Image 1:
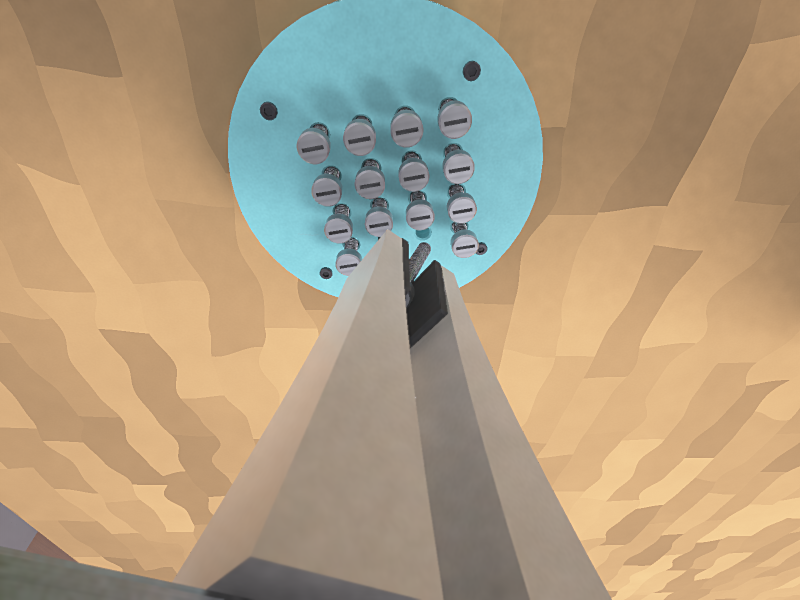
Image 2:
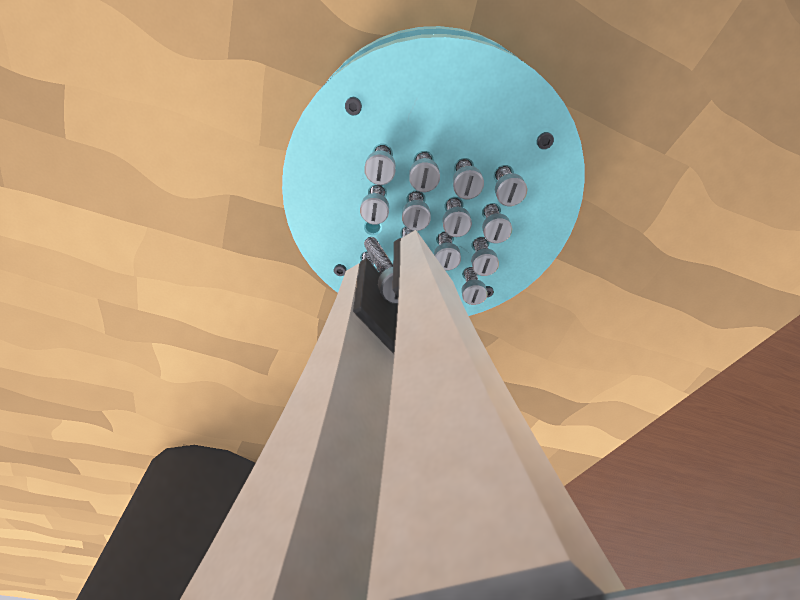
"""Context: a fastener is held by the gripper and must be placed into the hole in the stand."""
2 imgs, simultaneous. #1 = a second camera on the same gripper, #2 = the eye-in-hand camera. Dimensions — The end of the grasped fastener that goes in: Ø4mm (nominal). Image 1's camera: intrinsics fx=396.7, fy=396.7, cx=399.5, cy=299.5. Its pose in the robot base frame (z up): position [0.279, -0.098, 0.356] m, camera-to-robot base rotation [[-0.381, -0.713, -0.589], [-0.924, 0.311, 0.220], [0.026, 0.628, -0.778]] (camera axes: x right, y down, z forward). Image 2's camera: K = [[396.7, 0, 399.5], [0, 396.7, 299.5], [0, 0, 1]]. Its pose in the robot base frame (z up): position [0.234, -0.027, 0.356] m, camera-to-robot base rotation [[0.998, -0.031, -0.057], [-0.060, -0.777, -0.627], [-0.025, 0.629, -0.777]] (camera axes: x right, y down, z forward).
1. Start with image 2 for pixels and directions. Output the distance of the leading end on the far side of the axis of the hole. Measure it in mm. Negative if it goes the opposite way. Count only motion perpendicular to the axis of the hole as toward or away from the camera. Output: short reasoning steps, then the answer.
Image 2: leading end at (370, 243), hole at (372, 227)
Image 1: leading end at (424, 248), hole at (422, 232)
Let g be the gap along the axis, d the offset away from image 2's camera, and s the offset to the right in image 2
s ≈ 0.1 mm
In image 2 it looks 4.4 mm out along the axis: 0.49 g + 0.87 d = 4.4
In image 1 it looks -0.1 mm across the axis (right is positive): 1.0 d + 0.01 s = -0.1
Solving: g = 9.2 mm, d = -0.1 mm
Answer: -0.1
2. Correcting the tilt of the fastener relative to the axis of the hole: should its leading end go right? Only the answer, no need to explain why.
Yes
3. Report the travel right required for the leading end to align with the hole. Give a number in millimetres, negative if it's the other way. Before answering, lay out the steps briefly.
Leading end at (370, 243), hole at (372, 227)
Gap along the axis ≈ 9.2 mm
Pushed straight in, it lands at (373, 227)
Its miss has a component of 0.3 px right
Scale that way ≈ 3.33 px/mm
Offset = 0.3 / 3.33 = 0.1 mm
Answer: -0.1
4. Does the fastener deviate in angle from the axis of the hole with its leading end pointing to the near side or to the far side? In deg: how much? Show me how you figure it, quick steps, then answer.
Leading end at (370, 243)
20 mm back along its center line: (386, 268)
If it were straight, that would be at (363, 285)
The difference has a component of 17.1 px to the near side
At about 3.34 px/mm, that's 17.1 / 3.34 = 5.1 mm
Its rear end leans asin(5.1 / 20) = 15° that way, so its leading end points to the far side
Answer: 15° to the far side
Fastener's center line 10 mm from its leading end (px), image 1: (416, 260)
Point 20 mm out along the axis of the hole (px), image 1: (428, 270)
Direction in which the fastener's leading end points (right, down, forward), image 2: [-0.25, -0.43, 0.87]
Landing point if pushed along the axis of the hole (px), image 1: (422, 232)
